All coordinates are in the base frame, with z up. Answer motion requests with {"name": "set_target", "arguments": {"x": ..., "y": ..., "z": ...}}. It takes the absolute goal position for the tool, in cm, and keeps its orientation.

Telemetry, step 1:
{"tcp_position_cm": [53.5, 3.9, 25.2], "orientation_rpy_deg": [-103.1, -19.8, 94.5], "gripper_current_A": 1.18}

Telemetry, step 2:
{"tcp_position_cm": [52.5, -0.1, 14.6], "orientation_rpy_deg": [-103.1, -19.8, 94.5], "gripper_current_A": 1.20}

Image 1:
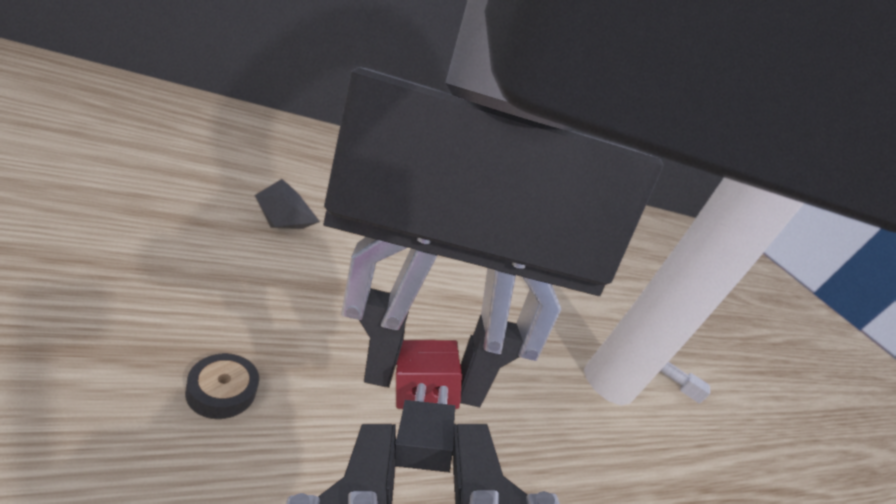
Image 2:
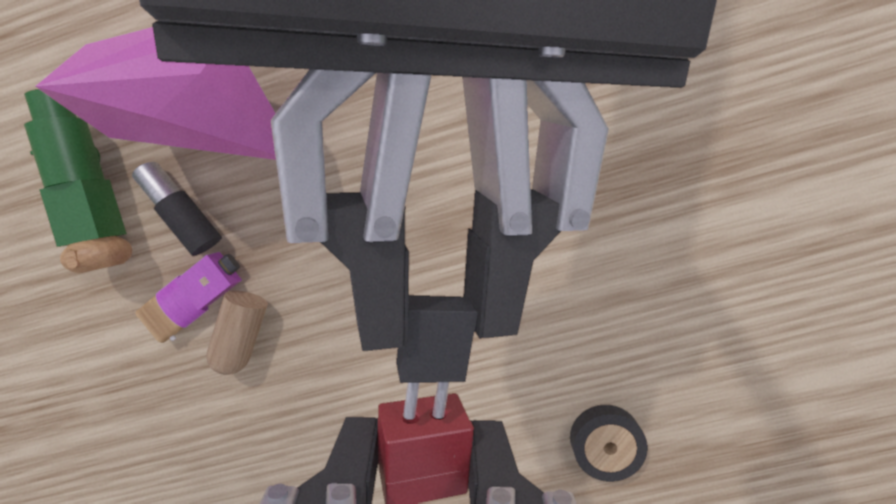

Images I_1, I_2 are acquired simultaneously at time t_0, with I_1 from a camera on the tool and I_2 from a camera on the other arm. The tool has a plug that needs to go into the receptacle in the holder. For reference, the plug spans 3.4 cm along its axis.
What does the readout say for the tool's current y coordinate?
-0.1 cm

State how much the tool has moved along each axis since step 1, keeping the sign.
[-1.0, -4.0, -10.6]
